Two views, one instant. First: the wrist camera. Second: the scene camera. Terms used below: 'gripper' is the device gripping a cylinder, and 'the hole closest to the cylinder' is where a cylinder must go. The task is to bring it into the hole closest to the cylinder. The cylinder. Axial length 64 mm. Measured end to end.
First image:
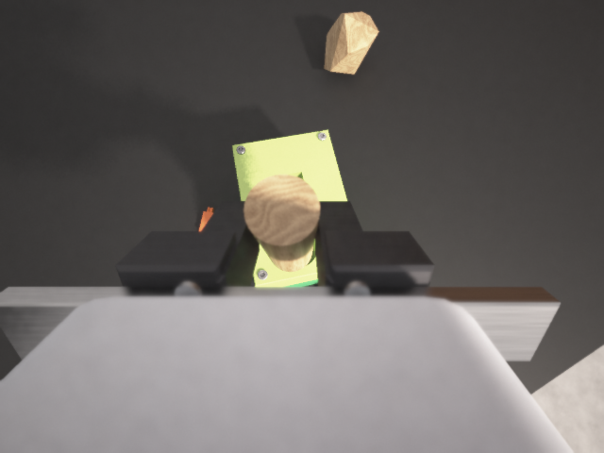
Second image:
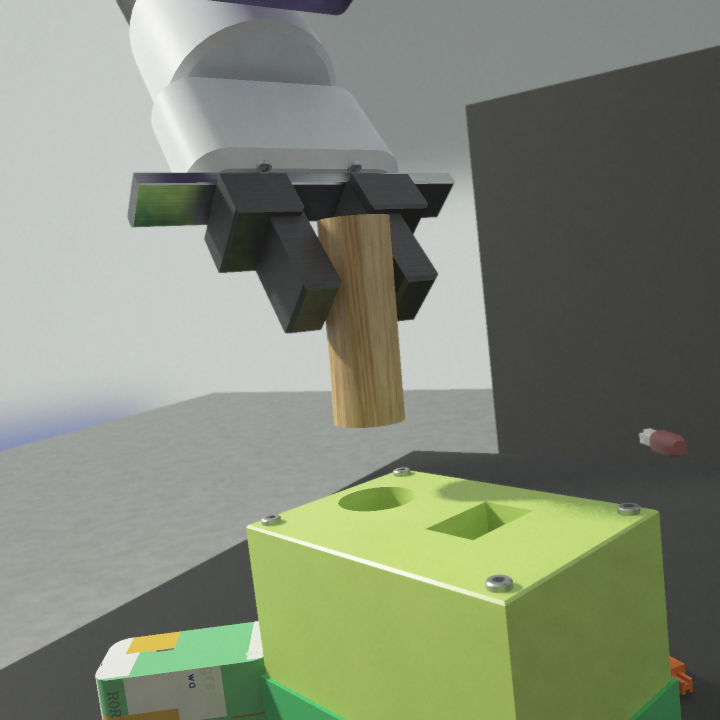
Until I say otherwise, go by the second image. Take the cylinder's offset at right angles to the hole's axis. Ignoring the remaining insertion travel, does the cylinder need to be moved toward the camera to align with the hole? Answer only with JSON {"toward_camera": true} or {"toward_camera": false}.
{"toward_camera": true}
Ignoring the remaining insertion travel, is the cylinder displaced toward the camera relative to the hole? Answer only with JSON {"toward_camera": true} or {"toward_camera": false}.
{"toward_camera": false}
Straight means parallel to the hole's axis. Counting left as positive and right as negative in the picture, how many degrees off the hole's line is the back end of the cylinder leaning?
-2°
